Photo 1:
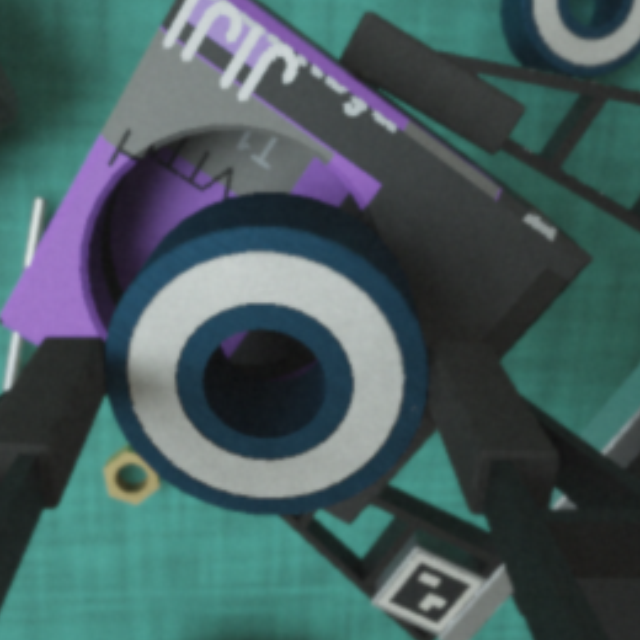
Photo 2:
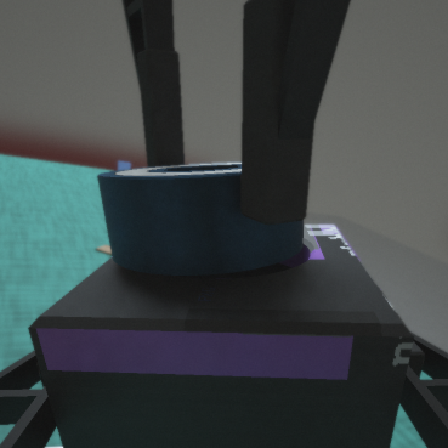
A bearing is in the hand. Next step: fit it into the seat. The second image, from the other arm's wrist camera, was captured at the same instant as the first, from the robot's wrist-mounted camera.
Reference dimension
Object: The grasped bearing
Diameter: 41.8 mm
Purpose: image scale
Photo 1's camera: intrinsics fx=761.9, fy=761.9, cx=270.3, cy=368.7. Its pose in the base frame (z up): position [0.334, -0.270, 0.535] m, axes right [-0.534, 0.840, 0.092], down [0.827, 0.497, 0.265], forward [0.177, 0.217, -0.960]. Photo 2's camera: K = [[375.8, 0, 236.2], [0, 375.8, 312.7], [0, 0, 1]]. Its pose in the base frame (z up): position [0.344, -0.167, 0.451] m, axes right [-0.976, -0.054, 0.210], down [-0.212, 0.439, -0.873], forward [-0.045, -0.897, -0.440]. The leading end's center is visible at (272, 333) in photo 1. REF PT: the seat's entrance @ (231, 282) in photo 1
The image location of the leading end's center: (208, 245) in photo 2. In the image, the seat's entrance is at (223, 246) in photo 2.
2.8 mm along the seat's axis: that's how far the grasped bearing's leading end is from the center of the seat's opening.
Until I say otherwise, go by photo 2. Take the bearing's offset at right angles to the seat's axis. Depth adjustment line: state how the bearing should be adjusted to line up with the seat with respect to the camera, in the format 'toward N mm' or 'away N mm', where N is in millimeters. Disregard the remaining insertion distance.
away 8.4 mm
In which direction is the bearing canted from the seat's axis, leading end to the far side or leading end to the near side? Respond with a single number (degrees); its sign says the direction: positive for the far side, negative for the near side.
-2
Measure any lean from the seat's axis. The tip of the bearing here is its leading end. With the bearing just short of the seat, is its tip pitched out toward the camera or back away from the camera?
Out toward the camera
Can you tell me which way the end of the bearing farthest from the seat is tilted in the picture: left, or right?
Left
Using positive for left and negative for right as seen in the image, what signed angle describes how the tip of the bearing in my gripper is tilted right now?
-2°
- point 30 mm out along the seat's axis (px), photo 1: (210, 375)
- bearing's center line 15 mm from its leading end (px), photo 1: (264, 381)
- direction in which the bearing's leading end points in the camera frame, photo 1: [0.07, -0.45, 0.89]
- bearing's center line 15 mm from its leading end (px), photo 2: (203, 174)
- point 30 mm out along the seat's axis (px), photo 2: (219, 109)
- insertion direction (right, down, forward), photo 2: [0.01, 0.90, 0.44]
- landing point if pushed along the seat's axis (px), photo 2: (209, 257)
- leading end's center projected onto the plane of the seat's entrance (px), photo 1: (273, 325)
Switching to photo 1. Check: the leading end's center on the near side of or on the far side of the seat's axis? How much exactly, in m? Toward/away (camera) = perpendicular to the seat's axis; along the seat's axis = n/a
far side, 0.0059 m
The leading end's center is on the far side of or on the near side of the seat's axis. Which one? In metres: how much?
far side, 0.0059 m
